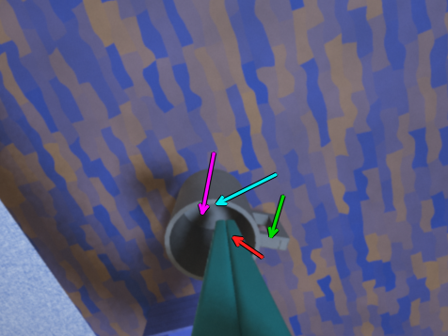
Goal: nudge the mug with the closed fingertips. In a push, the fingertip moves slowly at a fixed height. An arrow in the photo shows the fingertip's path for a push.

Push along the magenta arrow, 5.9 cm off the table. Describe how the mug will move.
It slides, and turns counterclockwise by about 10° (seen from above).
